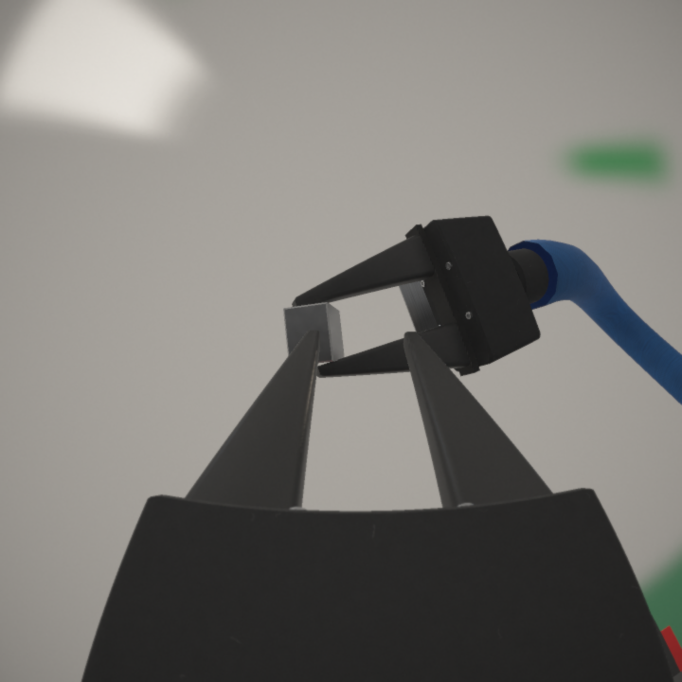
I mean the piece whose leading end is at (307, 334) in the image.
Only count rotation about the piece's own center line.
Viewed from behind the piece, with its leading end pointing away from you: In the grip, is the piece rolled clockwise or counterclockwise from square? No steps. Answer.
Counterclockwise
